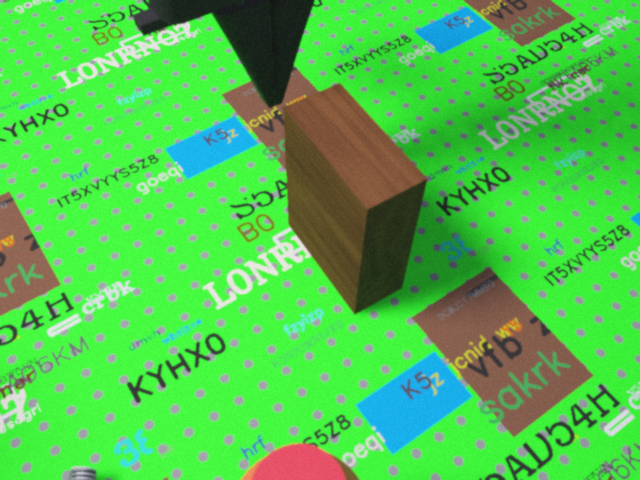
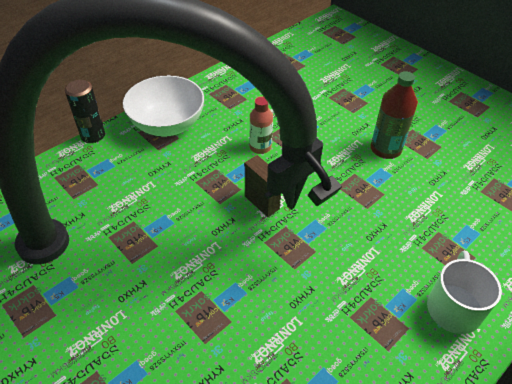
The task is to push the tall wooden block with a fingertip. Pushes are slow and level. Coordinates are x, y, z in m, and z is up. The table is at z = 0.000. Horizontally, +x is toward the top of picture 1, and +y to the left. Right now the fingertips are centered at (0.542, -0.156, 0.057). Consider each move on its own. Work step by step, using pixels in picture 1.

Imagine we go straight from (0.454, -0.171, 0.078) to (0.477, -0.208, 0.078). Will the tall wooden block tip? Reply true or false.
Center of mass: (347, 205)
Path: (294, 206) to (373, 167)
The push is 0.078 m up, and the edge of the base is 0.016 m past the center of mass.
Tipping takes table friction over about 0.2, and most tables have more.
Answer: true

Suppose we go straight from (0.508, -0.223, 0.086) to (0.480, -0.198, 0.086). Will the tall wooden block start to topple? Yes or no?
Center of mass: (347, 205)
Path: (402, 108) to (353, 150)
The push is 0.086 m up, and the edge of the base is 0.018 m past the center of mass.
Tipping takes table friction over about 0.2, and most tables have more.
Answer: Yes

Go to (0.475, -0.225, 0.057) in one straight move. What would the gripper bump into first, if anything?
Path of the gripper's tip: (271, 100) to (404, 198)
Height above the table: 0.057 m to 0.057 m
After 0.036 m, a finger hits the tall wooden block at (336, 85).
Answer: The tall wooden block

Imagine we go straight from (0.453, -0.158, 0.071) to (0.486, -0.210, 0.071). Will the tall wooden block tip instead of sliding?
Center of mass: (347, 205)
Path: (265, 216) to (374, 163)
The push is 0.071 m up, and the edge of the base is 0.016 m past the center of mass.
Tipping takes table friction over about 0.2, and most tables have more.
Answer: Yes.
